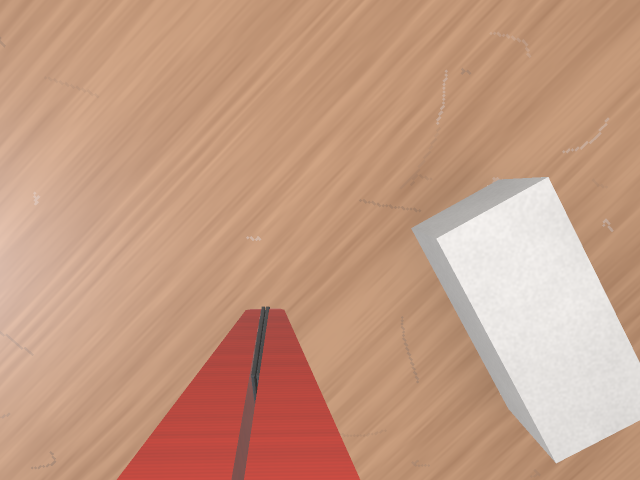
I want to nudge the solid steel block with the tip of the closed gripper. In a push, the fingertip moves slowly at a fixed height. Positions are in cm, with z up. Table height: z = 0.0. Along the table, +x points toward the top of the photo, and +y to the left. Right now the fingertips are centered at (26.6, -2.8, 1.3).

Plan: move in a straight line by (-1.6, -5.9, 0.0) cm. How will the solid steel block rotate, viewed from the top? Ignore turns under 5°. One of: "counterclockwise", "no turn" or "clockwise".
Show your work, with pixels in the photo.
The push goes from (266, 319) to (558, 396).
In the photo, it goes mostly right.
The center of mass is at (525, 310). Projected to the push's height, it's at (532, 314).
The push's line passes below the center of mass.
Pushing right, below the center of mass, turns it counterclockwise.
Answer: counterclockwise

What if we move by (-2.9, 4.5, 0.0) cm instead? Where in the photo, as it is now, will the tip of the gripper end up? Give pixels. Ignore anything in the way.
(49, 457)

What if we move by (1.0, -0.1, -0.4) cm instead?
(274, 266)
